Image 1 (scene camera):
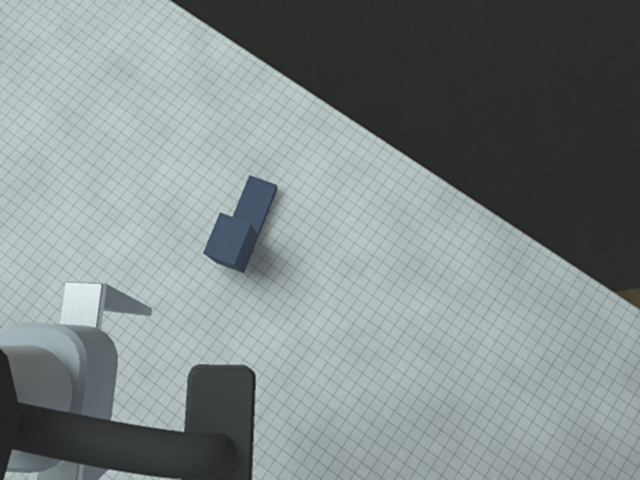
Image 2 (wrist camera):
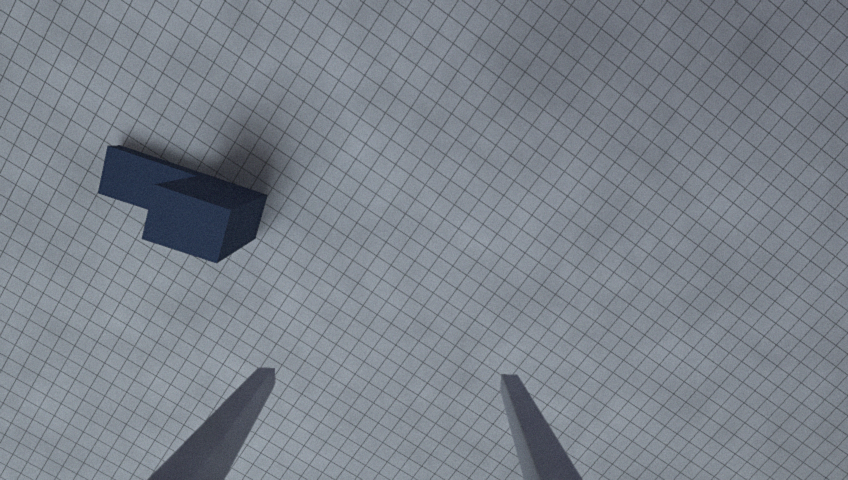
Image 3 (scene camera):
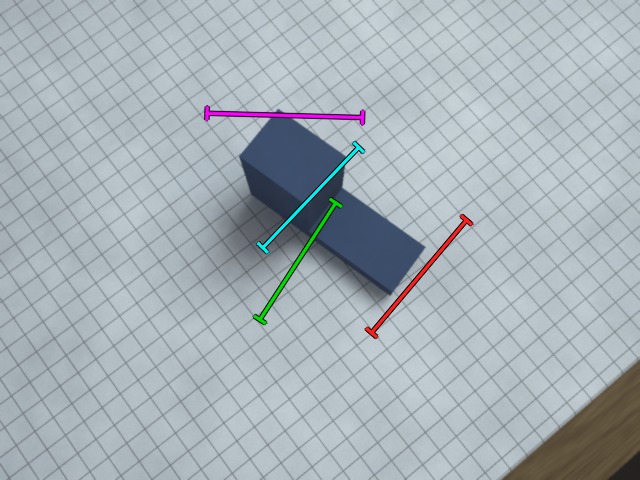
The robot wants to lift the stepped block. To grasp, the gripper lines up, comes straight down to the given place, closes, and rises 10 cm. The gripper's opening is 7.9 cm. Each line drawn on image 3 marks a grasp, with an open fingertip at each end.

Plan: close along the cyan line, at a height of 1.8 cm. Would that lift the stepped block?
Yes

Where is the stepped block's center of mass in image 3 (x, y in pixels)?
(310, 191)
